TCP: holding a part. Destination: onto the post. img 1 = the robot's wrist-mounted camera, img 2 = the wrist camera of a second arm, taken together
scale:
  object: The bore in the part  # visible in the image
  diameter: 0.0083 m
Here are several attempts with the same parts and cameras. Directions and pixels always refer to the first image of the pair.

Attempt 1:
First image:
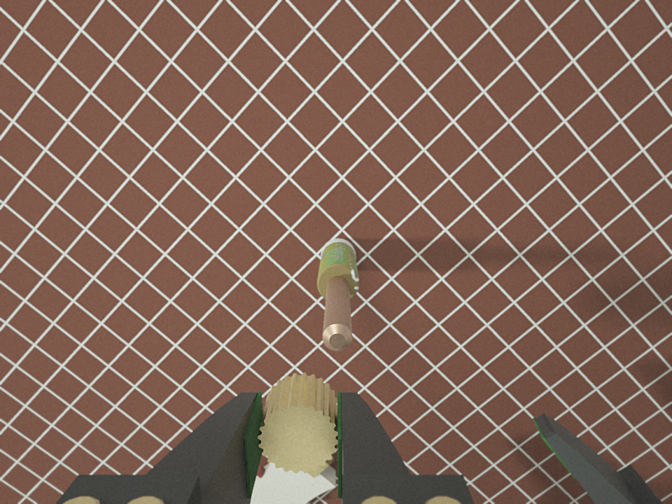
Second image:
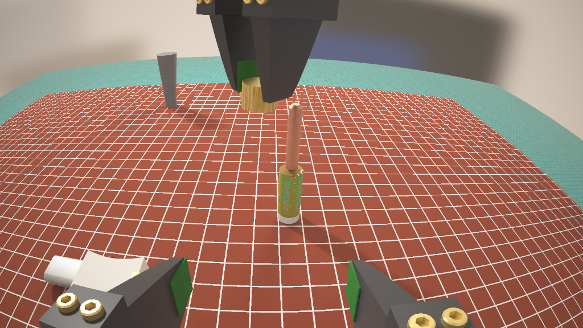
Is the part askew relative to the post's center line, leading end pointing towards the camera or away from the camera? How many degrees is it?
Away, 1.2°
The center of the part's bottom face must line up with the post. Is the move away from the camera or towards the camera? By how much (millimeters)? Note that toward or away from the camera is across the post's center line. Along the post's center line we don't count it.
Towards, 20 mm
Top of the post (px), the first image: (337, 340)
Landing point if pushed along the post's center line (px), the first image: (301, 403)
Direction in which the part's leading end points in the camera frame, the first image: [-0.03, -0.24, 0.97]
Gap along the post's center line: 1 mm

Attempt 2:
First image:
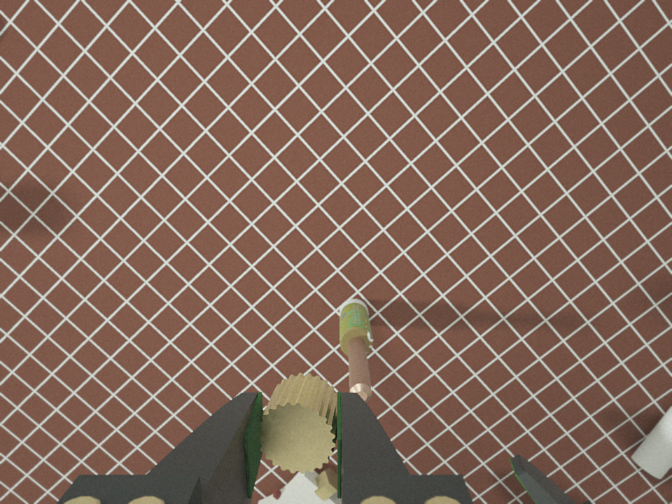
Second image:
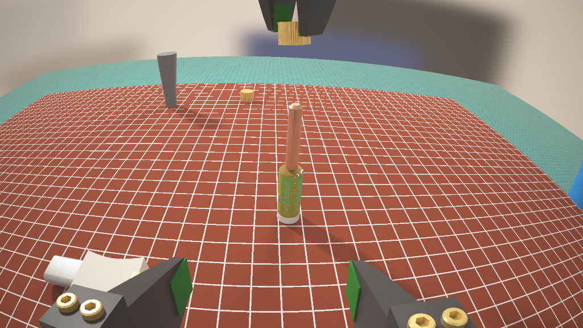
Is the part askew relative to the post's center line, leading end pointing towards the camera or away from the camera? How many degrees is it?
Away, 0.1°
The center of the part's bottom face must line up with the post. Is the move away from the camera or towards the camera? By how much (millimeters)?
Away, 16 mm
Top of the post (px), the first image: (361, 396)
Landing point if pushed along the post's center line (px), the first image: (314, 353)
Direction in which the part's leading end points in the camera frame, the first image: [0.12, -0.21, 0.97]
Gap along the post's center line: 31 mm

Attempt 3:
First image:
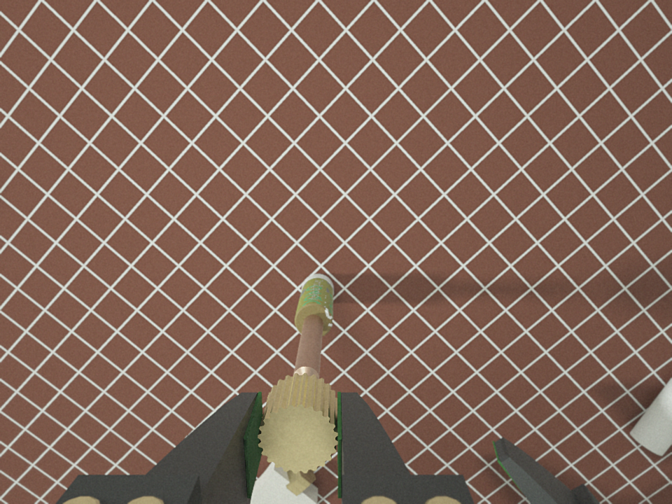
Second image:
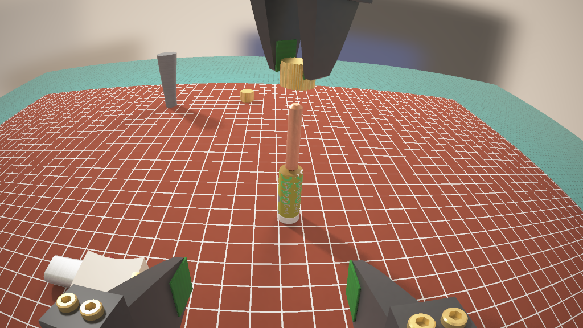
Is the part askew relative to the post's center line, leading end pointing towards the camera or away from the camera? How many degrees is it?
0.0°
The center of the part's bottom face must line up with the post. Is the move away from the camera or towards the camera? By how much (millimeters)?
0 mm
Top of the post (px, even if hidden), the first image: (305, 381)
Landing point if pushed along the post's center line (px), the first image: (305, 381)
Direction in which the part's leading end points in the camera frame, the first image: [0.00, -0.24, 0.97]
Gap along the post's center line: 11 mm

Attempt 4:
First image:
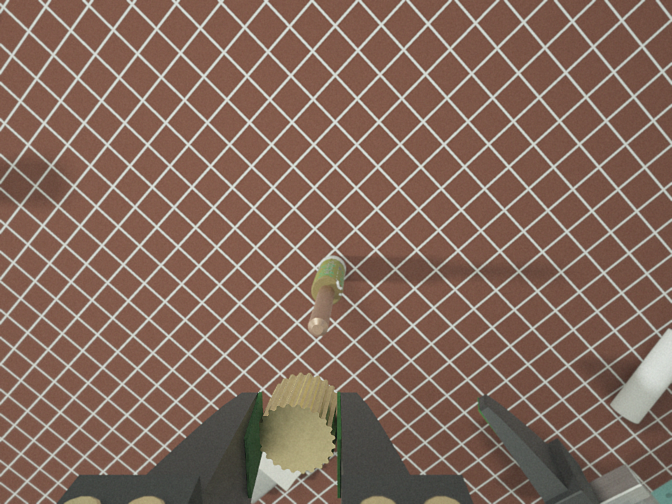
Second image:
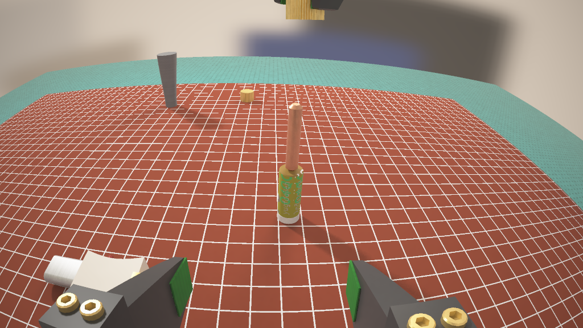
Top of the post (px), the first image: (317, 329)
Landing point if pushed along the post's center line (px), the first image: (322, 329)
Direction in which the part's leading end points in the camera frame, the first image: [0.13, -0.24, 0.96]
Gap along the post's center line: 48 mm
